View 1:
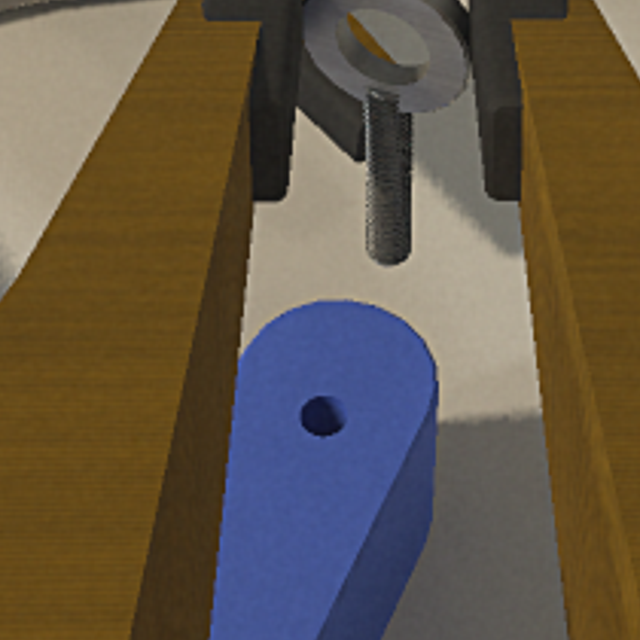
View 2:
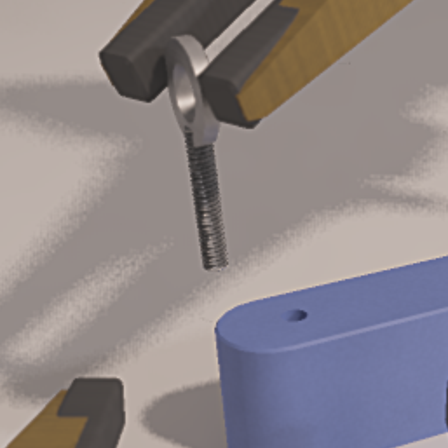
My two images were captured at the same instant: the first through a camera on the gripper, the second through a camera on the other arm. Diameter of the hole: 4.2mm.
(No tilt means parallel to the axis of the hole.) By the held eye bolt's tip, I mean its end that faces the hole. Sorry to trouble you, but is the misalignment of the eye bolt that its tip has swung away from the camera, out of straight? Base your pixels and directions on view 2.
Yes

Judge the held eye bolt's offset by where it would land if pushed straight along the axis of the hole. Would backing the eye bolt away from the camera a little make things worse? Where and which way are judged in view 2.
No

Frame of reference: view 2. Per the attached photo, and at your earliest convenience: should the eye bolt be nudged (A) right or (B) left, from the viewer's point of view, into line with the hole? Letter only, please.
A

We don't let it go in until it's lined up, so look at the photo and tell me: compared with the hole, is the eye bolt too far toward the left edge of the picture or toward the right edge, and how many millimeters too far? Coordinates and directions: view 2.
Toward the left edge, 11.3 mm
